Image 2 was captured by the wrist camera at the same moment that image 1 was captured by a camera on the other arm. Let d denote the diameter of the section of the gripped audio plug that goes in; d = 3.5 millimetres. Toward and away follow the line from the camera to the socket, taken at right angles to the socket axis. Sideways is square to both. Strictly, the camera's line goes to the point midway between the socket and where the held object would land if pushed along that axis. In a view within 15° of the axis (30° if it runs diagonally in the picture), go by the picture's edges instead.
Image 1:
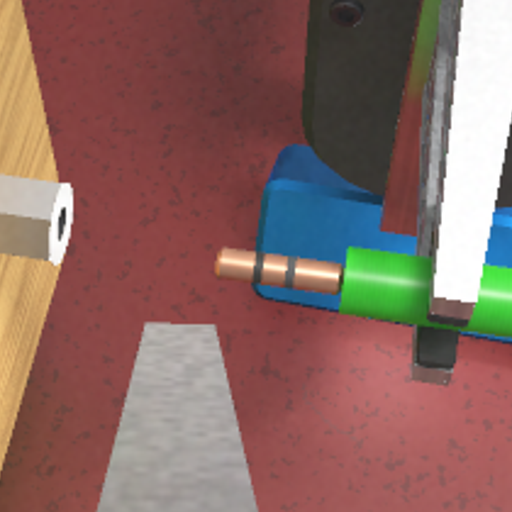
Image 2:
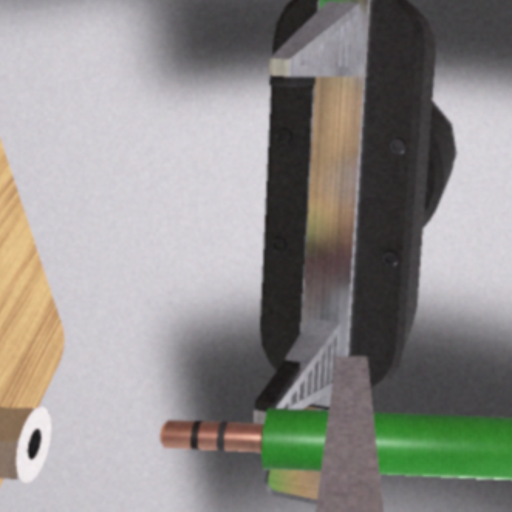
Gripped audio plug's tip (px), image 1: (217, 262)
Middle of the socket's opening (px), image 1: (61, 223)
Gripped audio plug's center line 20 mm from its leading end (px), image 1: (398, 287)
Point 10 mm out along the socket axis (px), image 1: (148, 236)
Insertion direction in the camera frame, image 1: [-0.98, -0.15, 0.14]
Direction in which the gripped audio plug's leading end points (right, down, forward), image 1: [-0.98, -0.14, 0.13]
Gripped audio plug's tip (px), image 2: (163, 433)
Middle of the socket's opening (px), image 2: (34, 443)
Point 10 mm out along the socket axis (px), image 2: (107, 446)
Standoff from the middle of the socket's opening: 17.8 mm
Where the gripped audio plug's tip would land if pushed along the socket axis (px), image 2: (32, 429)
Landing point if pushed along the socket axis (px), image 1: (62, 239)
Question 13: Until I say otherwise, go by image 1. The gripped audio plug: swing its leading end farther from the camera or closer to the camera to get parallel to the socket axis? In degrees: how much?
1 degree farther
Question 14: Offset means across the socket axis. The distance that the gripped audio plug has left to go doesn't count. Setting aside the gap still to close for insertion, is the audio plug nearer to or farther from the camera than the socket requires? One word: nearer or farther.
farther
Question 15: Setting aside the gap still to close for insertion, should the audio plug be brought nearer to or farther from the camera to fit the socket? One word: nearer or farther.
nearer
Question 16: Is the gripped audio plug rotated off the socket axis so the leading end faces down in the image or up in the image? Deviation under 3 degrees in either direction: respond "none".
none
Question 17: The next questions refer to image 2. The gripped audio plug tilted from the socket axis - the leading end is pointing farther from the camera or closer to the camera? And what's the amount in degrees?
1 degree farther
